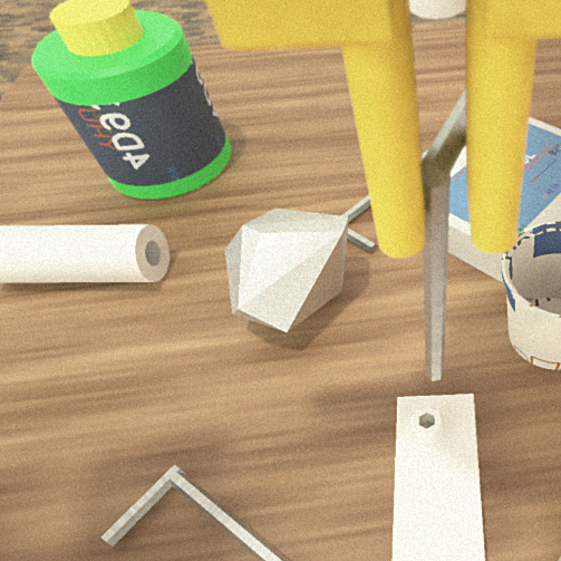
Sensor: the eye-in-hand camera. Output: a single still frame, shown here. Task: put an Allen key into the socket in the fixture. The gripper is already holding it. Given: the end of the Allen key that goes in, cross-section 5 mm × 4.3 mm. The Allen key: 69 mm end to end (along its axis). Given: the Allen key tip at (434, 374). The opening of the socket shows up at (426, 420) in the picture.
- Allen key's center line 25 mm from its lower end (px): (435, 317)
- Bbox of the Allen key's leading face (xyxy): [425, 366, 443, 381]
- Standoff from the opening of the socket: 26 mm
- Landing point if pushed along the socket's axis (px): (438, 418)
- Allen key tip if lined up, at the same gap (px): (420, 376)
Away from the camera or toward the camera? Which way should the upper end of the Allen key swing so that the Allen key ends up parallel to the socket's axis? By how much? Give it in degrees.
1 deg away
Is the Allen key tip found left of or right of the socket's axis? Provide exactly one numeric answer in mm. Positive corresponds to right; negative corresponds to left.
4
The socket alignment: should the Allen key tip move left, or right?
Left
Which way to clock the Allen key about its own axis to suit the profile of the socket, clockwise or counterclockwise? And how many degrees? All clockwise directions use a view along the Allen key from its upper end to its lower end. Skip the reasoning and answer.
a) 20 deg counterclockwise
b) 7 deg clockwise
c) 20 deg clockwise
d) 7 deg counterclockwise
a
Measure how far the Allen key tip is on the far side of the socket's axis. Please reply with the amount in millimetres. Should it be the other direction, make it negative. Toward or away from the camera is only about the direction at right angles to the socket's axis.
0
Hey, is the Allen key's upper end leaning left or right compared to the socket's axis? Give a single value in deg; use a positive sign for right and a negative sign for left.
3
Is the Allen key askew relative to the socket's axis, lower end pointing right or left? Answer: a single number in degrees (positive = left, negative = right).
3
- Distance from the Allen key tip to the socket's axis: 4 mm
